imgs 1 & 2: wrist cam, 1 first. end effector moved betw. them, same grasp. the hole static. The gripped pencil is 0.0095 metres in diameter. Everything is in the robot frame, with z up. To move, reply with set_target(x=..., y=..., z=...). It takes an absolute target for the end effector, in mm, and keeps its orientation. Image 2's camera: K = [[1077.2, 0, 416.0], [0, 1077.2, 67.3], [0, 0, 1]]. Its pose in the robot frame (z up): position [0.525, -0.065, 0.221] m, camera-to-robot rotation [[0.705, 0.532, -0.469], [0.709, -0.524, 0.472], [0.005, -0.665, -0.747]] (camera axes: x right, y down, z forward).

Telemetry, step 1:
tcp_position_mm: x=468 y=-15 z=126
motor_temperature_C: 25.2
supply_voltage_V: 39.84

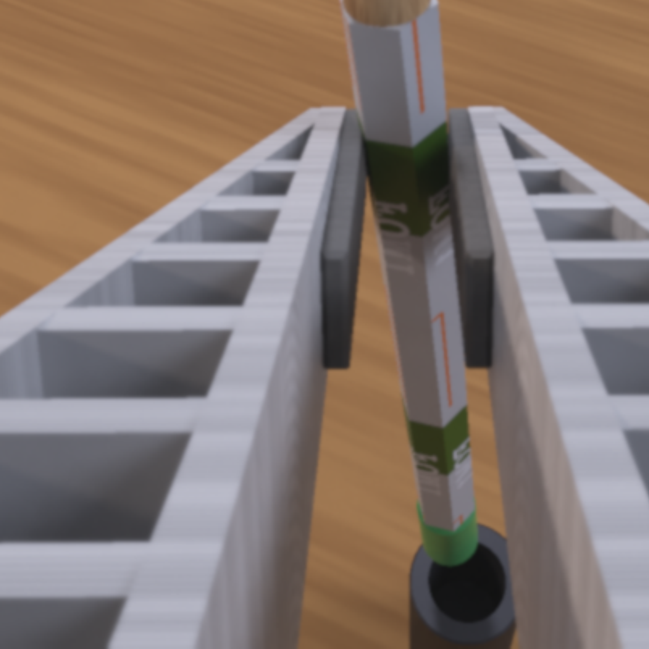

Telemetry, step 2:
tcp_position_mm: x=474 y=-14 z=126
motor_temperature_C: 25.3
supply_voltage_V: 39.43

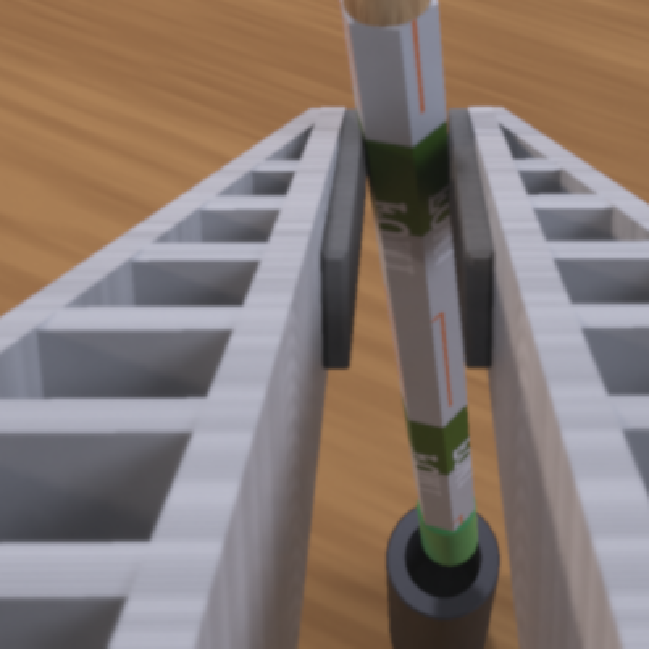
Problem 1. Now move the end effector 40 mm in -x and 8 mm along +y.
set_target(x=434, y=-6, z=126)
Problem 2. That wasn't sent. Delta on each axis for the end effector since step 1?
x=6 y=1 z=0
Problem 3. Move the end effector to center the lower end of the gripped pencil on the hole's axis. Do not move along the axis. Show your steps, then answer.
Now at x=474 y=-14 z=126
Move by x=-1 y=0 z=0
x: 474 - 1 = 473
y: -14 + 0 = -14
z: 126 + 0 = 126
Final answer: set_target(x=473, y=-14, z=126)
